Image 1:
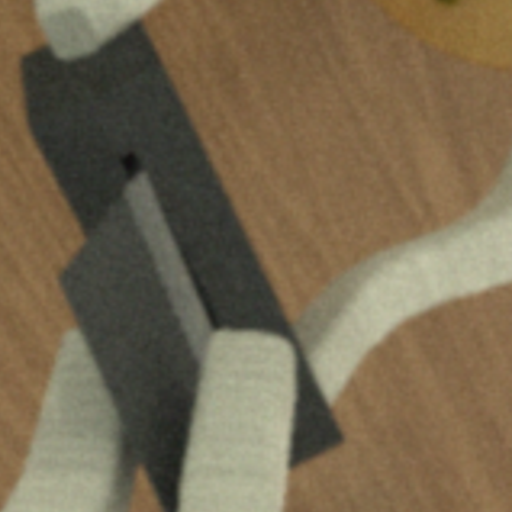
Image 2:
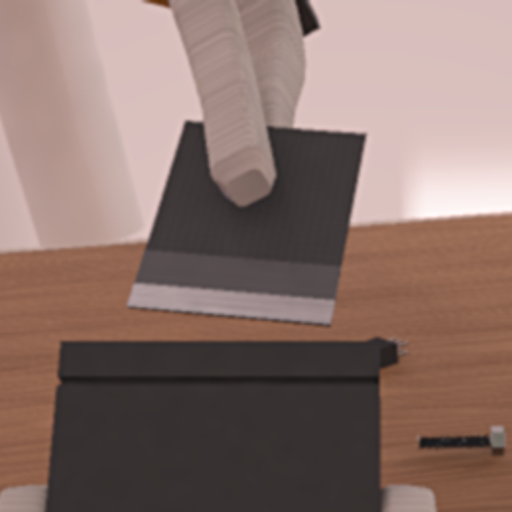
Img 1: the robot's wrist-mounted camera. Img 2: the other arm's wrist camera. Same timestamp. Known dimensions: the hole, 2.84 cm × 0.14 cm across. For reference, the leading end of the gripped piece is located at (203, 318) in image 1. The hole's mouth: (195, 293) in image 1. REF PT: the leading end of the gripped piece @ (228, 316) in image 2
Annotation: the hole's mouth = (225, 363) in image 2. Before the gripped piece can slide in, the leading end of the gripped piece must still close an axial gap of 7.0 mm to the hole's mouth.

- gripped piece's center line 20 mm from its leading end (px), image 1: (173, 389)
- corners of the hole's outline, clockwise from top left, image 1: (118, 158), (132, 151), (267, 418), (254, 425)
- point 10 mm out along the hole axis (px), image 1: (209, 329)
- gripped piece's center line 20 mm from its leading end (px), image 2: (255, 206)
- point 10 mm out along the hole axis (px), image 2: (228, 296)
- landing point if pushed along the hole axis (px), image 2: (226, 364)
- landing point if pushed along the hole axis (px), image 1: (194, 293)
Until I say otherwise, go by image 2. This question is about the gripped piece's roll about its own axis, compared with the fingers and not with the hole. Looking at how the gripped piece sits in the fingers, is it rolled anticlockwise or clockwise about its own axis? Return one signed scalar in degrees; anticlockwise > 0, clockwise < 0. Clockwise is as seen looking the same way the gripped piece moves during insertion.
+22.9
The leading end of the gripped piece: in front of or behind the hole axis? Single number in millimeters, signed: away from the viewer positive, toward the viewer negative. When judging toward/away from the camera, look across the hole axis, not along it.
+0.1
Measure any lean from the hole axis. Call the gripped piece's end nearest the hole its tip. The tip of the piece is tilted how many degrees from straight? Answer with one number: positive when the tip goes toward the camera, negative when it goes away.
+9.6°
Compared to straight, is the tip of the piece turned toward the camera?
Yes
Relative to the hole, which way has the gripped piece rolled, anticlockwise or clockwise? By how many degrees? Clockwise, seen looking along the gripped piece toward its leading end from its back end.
clockwise, 2.8°
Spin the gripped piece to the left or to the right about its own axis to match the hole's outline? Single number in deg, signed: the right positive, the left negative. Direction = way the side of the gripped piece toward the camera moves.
+2.8
